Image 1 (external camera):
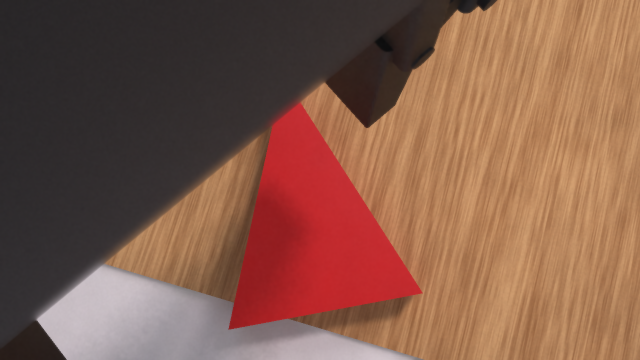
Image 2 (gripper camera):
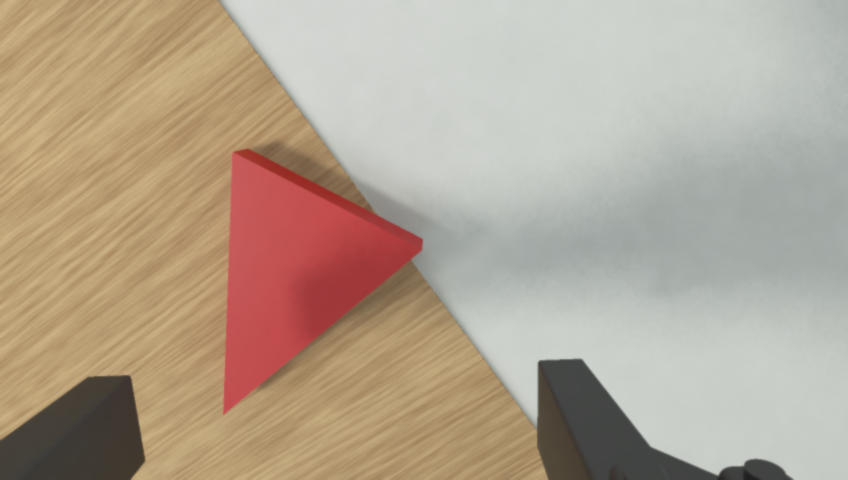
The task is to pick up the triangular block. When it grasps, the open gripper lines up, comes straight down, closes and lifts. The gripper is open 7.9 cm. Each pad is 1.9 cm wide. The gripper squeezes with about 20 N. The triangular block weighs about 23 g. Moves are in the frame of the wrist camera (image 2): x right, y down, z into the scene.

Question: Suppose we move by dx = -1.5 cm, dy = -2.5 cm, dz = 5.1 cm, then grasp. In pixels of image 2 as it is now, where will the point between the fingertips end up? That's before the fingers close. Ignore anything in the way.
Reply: (310, 272)

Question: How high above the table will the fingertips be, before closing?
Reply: 0.5 cm

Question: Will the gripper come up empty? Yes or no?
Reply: No
